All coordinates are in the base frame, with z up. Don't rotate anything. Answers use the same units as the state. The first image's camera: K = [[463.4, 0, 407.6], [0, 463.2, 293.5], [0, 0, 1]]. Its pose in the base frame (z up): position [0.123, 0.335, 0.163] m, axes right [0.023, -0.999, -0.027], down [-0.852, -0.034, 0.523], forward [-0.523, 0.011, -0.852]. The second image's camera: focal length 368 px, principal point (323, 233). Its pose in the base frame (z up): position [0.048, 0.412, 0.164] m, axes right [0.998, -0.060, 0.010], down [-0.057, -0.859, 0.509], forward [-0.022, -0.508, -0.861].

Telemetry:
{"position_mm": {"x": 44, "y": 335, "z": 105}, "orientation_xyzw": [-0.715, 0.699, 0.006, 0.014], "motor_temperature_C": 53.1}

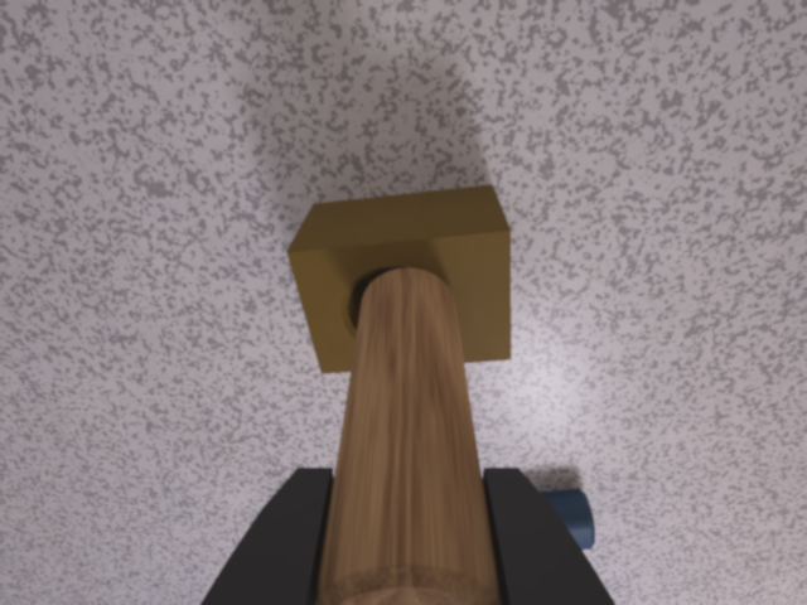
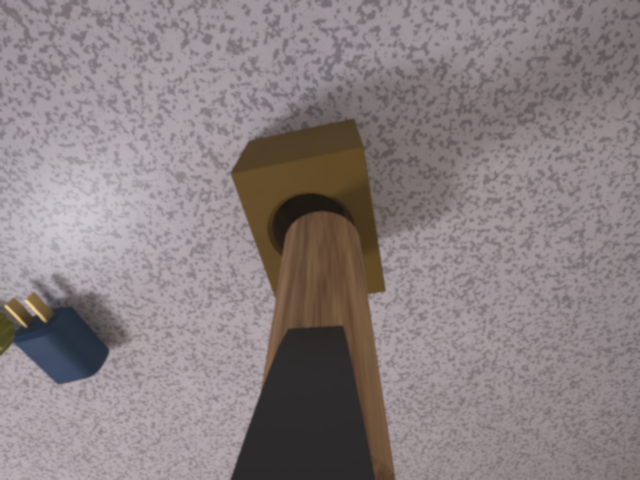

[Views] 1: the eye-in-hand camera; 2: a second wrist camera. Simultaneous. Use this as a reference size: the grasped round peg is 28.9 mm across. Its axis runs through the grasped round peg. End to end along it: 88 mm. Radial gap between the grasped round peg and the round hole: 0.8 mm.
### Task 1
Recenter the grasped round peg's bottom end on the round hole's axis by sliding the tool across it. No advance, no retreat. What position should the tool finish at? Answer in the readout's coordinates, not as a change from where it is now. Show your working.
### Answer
Now at {"x": 44, "y": 335, "z": 105}
Move by {"x": -4, "y": 4, "z": 0}
x: 44 - 4 = 40
y: 335 + 4 = 339
z: 105 + 0 = 105
Final answer: {"x": 40, "y": 339, "z": 105}
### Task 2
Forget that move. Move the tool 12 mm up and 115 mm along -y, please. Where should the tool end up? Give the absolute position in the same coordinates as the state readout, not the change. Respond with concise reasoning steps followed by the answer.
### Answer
Now at {"x": 44, "y": 335, "z": 105}
Move by {"x": 0, "y": -115, "z": 12}
x: 44 + 0 = 44
y: 335 - 115 = 220
z: 105 + 12 = 117
Final answer: {"x": 44, "y": 220, "z": 117}
